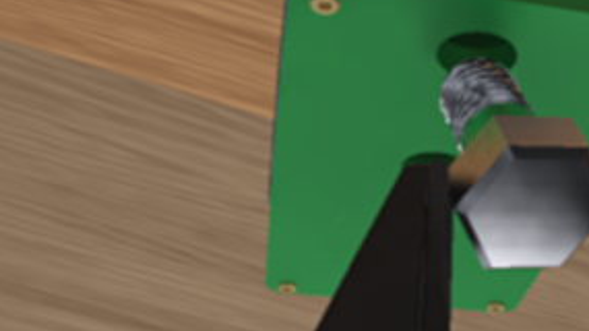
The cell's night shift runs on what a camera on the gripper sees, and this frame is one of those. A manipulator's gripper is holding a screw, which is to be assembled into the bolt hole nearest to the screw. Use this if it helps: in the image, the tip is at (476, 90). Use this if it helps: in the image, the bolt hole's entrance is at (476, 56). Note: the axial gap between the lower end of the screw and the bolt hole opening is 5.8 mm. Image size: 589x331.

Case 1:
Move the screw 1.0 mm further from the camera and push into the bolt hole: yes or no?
No. That move goes the wrong way. Swing the screw's rear end 13.9 deg to the left and 28.3 deg further from the camera, pivoting on its tip. Move the screw 1.0 mm nearer to the camera. Then guide it straight in.
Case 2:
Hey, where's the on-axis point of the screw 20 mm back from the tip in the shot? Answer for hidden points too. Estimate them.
(509, 157)
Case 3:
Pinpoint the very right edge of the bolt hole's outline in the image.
(517, 57)
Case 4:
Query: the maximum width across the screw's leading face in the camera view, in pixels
75
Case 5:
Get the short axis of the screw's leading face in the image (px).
64
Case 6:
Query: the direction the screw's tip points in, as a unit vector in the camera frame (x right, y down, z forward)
[-0.27, -0.62, 0.74]
